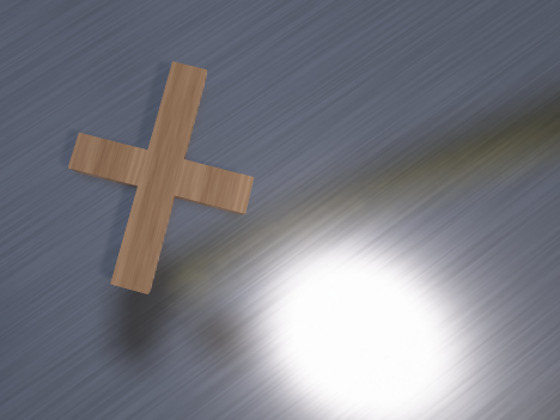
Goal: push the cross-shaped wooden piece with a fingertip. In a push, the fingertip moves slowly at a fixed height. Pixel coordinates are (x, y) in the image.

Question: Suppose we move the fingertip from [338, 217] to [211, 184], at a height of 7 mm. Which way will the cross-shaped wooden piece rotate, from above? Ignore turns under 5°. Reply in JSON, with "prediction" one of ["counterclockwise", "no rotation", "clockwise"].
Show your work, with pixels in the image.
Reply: In the image, it goes mostly left.
The center of mass is at [161, 174].
The push's line passes through the center of mass.
Pushing left, through the center of mass, slides it with almost no turn.
Answer: {"prediction": "no rotation"}
